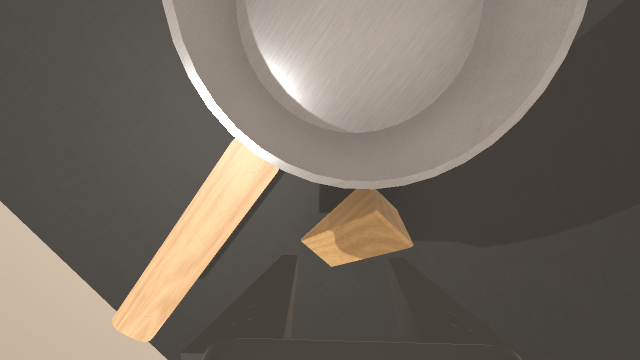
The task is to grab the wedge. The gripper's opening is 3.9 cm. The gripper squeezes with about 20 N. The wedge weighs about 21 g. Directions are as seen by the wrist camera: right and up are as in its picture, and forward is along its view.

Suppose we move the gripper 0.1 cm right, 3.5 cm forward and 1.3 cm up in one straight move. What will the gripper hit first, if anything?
The wedge

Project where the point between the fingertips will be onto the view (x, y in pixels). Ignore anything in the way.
[338, 222]
